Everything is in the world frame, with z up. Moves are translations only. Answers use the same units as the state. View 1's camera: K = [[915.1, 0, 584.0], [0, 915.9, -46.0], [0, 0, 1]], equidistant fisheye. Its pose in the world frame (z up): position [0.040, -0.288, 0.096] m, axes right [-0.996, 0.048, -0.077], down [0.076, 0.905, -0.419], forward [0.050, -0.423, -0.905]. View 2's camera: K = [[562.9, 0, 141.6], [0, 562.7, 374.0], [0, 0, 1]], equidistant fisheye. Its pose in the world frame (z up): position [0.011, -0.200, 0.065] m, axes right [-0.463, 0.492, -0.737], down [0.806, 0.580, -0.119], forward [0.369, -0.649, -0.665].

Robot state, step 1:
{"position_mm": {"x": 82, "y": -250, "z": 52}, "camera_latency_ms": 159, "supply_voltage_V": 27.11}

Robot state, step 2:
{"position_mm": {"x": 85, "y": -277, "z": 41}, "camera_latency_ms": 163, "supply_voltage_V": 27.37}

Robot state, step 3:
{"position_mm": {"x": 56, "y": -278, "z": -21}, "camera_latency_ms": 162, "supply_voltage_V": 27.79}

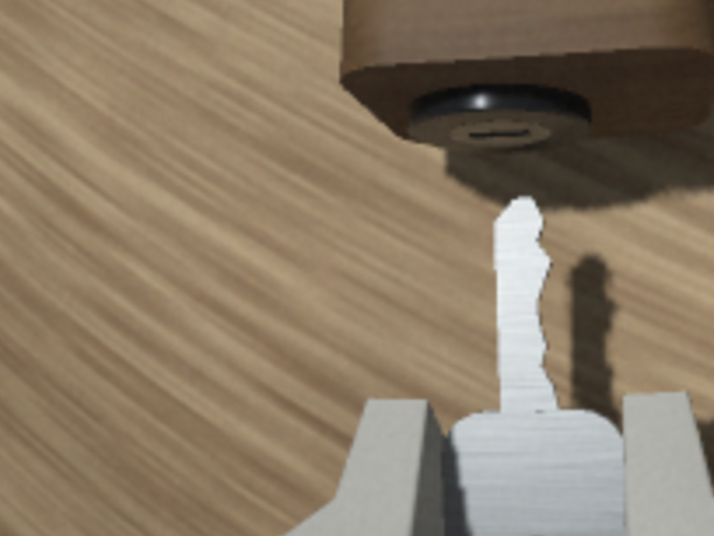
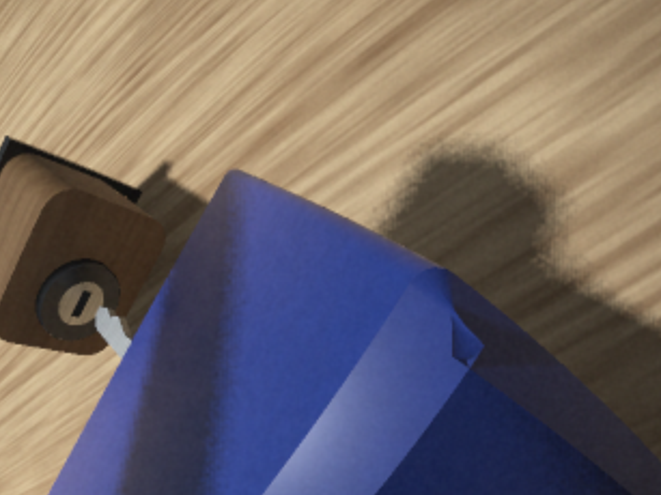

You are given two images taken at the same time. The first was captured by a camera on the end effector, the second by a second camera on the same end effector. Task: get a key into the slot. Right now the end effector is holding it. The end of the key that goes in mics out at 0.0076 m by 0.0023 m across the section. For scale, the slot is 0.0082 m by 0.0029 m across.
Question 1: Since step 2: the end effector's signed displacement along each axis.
{"x": -29, "y": -1, "z": -62}
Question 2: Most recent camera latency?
162 ms
